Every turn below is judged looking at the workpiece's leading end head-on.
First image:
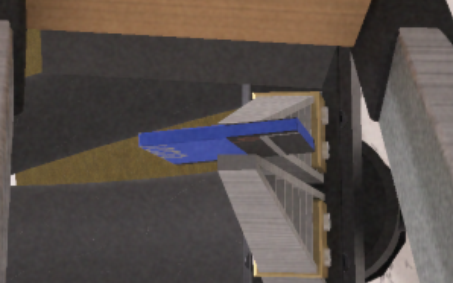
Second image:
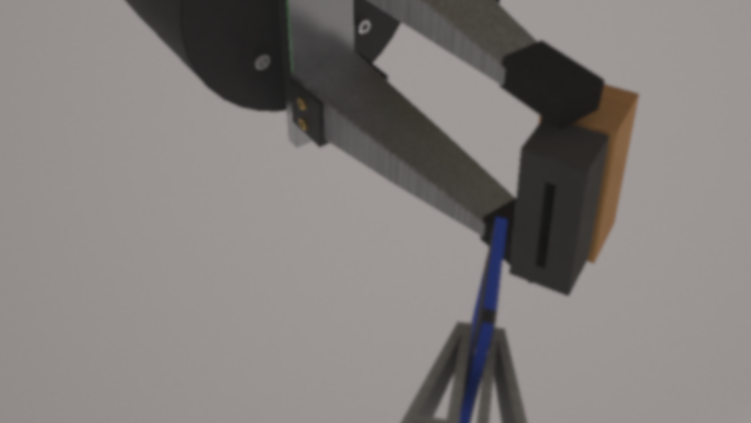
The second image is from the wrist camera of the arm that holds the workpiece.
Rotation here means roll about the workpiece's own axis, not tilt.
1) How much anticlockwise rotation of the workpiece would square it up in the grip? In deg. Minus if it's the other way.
-5.1
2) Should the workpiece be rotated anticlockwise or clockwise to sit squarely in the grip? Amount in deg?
clockwise, 5.1 degrees
